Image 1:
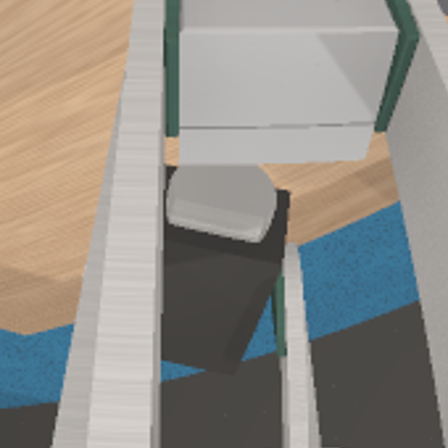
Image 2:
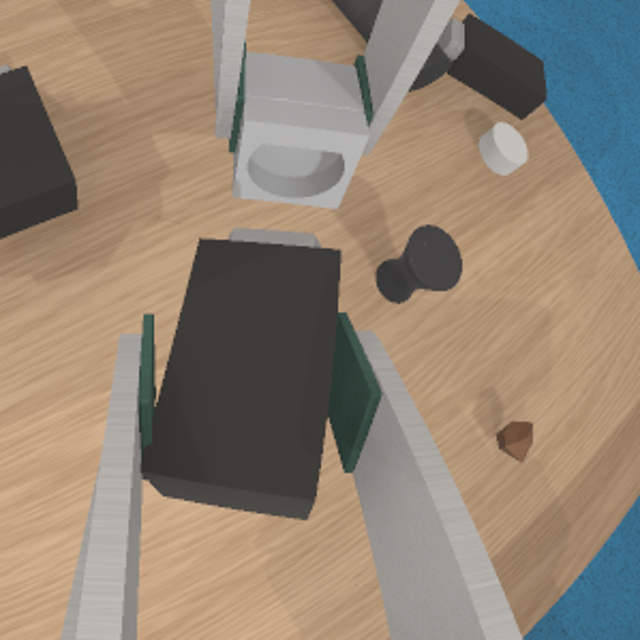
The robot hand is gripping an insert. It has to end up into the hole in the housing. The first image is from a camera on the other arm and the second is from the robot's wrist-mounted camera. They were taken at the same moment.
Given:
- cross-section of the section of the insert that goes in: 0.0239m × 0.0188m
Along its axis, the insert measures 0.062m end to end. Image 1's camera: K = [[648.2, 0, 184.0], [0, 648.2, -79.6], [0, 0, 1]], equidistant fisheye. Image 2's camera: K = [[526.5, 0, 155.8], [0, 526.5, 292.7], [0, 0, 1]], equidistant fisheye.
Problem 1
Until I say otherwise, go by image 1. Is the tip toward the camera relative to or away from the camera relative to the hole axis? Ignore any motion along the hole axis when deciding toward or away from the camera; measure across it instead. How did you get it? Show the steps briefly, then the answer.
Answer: Image 1: tip at (224, 188), hole at (264, 99)
Image 2: tip at (274, 247), hole at (296, 168)
Let g be the gap along the axis, d the offset away from image 1's camera, and s the offset to the right in image 1
s ≈ -6.2 mm
In image 1 it looks 20.5 mm out along the axis: 0.73 g - 0.68 d - 0.02 s = 20.5
In image 2 it looks 19.1 mm out along the axis: 0.76 g + 0.64 d + 0.05 s = 19.1
Solving: g = 26.7 mm, d = -1.3 mm
Answer: toward
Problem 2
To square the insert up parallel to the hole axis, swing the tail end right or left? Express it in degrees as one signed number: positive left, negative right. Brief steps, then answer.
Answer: Tip at (224, 188)
50 mm back along its center line: (191, 309)
If it were straight, that would be at (214, 296)
The difference has a component of 21.2 px left
At about 3.71 px/mm, that's 21.2 / 3.71 = 5.7 mm
Its tail end leans asin(5.7 / 50) = 7° that way, so its tip points right
Answer: -7
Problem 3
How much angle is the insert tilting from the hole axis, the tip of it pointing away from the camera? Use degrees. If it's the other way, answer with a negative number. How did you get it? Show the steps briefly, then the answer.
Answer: Tip at (224, 188)
50 mm back along its center line: (191, 309)
If it were straight, that would be at (214, 296)
The difference has a component of 15.9 px toward the camera
At about 3.09 px/mm, that's 15.9 / 3.09 = 5.1 mm
Its tail end leans asin(5.1 / 50) = 6° that way, so its tip points away from the camera
Answer: 6
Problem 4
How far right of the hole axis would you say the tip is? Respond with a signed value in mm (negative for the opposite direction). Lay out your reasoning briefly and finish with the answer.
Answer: Tip at (224, 188), hole at (264, 99)
Gap along the axis ≈ 26.7 mm
Pushed straight in, it lands at (231, 101)
Its miss has a component of 32.4 px left
Scale that way ≈ 5.23 px/mm
Offset = 32.4 / 5.23 = 6.2 mm
Answer: -6.2
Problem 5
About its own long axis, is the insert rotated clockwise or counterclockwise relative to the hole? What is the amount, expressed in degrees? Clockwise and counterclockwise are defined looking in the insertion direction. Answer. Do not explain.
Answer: counterclockwise, 12°
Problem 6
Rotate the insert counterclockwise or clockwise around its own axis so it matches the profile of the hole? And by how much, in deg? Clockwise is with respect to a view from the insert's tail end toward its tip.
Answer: clockwise, 12°
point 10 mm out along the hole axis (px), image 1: (260, 135)
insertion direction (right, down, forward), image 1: [0.01, -0.88, -0.47]
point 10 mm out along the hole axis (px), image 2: (297, 197)
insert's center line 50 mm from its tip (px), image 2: (241, 442)
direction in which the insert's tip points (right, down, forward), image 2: [0.24, -0.83, 0.50]
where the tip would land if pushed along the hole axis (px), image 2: (274, 164)
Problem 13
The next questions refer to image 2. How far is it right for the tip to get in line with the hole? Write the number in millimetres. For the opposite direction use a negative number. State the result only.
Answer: 6.1
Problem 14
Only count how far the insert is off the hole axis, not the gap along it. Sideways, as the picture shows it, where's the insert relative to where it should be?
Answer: Too far left
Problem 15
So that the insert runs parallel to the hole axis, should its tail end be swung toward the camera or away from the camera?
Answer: away
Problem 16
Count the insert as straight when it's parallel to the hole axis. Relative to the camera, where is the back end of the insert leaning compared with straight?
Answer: Toward the camera
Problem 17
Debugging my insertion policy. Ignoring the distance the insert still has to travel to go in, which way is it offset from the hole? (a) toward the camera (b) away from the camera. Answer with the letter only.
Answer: a
